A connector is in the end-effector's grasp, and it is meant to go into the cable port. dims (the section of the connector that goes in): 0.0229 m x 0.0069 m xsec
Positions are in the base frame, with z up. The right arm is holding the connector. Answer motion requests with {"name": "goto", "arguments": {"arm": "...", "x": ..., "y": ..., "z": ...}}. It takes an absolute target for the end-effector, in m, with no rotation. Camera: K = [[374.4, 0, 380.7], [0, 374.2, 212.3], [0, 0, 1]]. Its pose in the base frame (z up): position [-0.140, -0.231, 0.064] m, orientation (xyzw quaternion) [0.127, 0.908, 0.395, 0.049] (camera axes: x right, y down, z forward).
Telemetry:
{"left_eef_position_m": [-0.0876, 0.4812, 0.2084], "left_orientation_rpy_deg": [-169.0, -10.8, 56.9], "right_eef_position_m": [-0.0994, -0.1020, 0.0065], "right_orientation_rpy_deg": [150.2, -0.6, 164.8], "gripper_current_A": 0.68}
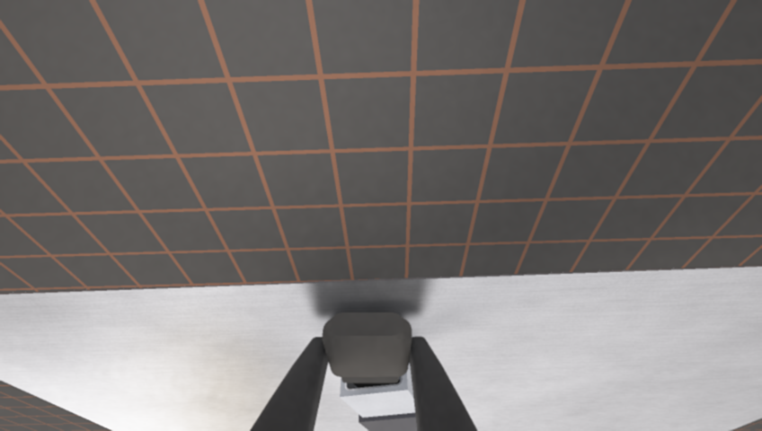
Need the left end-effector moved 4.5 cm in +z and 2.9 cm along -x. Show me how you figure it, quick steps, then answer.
Now at [-0.0876, 0.4812, 0.2084]
Move by [-0.0290, 0.0000, 0.0450]
x: -0.0876 - 0.0290 = -0.1166
y: 0.4812 + 0.0000 = 0.4812
z: 0.2084 + 0.0450 = 0.2534
Answer: {"name": "goto", "arguments": {"arm": "left", "x": -0.1166, "y": 0.4812, "z": 0.2534}}
